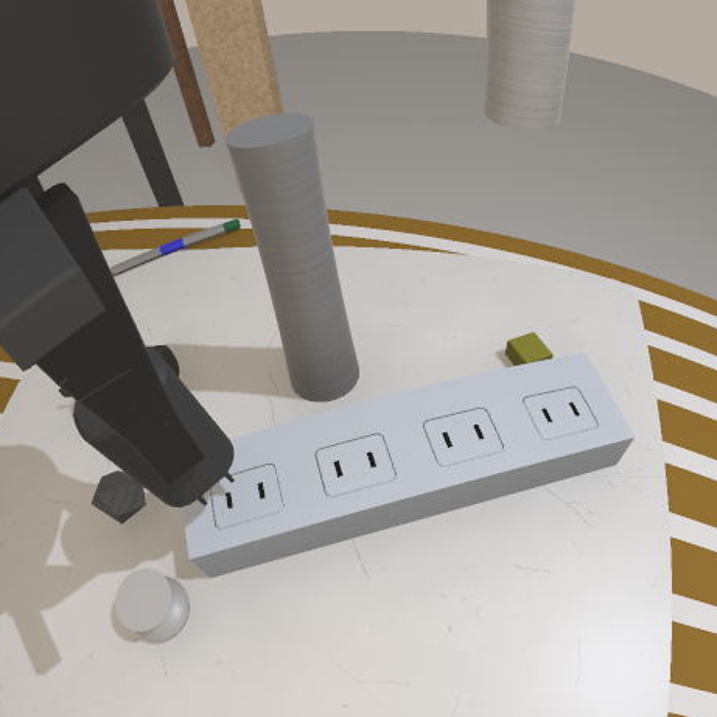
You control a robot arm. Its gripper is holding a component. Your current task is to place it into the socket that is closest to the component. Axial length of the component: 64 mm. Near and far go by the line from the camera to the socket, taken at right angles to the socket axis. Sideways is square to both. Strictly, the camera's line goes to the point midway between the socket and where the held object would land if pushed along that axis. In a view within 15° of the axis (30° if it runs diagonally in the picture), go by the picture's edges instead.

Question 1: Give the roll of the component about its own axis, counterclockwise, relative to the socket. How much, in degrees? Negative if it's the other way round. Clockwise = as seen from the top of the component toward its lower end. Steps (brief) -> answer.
Across its lower end, its midline runs from (201, 500) to (231, 475)
Matched to the socket, that would run from (199, 494) to (233, 481)
So it's rolled about 23° counterclockwise
Final answer: 23
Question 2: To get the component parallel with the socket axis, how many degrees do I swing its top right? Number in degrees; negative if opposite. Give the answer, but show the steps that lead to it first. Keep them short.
Lower end at (216, 488)
10 mm back along its center line: (203, 476)
If it were straight, that would be at (206, 475)
The difference has a component of 3.1 px left
At about 2.9 px/mm, that's 3.1 / 2.9 = 1.1 mm
Its top leans asin(1.1 / 10) = 6° that way, so its lower end points right
Final answer: 6
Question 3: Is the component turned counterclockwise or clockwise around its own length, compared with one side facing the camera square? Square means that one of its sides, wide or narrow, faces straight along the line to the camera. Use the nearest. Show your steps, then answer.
Across its lower end, its midline runs from (201, 500) to (231, 475)
Square to the camera, that would run from (202, 502) to (229, 473)
So it's rolled about 8° clockwise
Final answer: clockwise
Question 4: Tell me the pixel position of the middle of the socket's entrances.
(245, 495)
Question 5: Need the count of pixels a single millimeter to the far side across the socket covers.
2.3
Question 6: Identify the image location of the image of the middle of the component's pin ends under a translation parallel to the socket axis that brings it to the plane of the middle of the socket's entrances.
(223, 497)
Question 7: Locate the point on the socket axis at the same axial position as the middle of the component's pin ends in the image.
(238, 485)
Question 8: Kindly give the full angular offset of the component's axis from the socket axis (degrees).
7 deg
